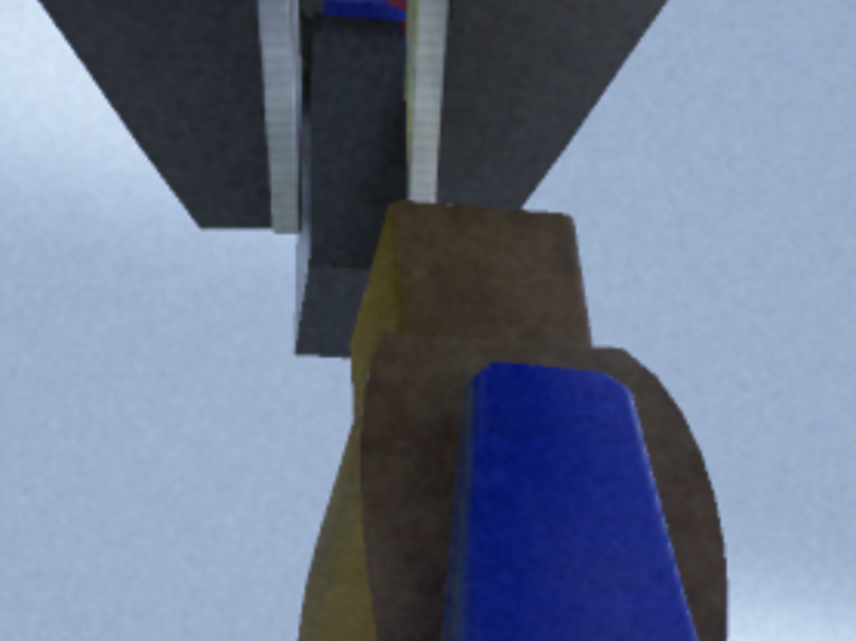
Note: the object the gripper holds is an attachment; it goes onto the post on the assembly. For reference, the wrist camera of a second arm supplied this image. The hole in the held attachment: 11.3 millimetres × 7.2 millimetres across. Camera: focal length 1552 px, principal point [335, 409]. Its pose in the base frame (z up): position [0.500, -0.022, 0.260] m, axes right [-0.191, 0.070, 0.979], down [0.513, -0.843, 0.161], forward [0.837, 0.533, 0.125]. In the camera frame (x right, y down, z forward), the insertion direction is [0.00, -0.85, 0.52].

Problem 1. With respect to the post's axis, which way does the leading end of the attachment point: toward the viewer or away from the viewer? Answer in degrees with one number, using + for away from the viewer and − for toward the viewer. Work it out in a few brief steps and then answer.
Leading end at [456, 282]
10 mm back along its center line: [468, 410]
If it were straight, that would be at [462, 413]
The difference has a component of 2.3 px toward the viewer
At about 8.45 px/mm, that's 2.3 / 8.45 = 0.3 mm
Its tail end leans asin(0.3 / 10) = 2° that way, so its leading end points away from the viewer
So: 2
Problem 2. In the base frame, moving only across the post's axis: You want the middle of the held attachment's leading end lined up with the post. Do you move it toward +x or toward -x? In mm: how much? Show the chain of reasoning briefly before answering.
Move to the right ≈ -7.3 mm, along [-0.24, 0.07, 0.97]
Move away from the viewer ≈ 8.0 mm, along [0.97, 0.02, 0.24]
x: -7.3 × -0.24 + 8.0 × 0.97 = 9.5 mm
So: 9.5 mm +x
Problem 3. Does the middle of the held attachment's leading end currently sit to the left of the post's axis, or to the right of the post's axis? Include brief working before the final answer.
Leading end at [456, 282], post at [349, 315]
Gap along the axis ≈ 3.2 mm
Pushed straight on, it lands at [454, 243]
Its miss has a component of 105.9 px to the right
Scale that way ≈ 14.59 px/mm
Offset = 105.9 / 14.59 = 7.3 mm
So: right
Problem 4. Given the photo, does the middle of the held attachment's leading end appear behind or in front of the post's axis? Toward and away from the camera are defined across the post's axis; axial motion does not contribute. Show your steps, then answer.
Leading end at [456, 282], post at [349, 315]
Gap along the axis ≈ 3.2 mm
Pushed straight on, it lands at [454, 243]
Its miss has a component of 69.1 px toward the viewer
Scale that way ≈ 8.66 px/mm
Offset = 69.1 / 8.66 = 8.0 mm
So: in front
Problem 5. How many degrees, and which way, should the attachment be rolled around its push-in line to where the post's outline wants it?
2° counterclockwise.
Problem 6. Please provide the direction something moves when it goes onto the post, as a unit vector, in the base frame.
[0.00, 1.00, -0.07]
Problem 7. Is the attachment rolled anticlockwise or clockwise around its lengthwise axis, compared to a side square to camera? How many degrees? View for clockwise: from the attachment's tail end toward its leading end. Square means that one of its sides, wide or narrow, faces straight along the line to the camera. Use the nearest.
16° clockwise
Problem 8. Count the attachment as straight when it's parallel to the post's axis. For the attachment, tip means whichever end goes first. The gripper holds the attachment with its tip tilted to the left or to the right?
The tip is tilted to the left.
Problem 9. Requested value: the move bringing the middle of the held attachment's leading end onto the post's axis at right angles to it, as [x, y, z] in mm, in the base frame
[9.5, -0.3, -5.1]
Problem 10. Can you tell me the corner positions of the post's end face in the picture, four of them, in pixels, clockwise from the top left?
[308, 265], [410, 273], [387, 361], [293, 355]
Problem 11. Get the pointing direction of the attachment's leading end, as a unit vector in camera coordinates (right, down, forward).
[-0.03, -0.84, 0.55]
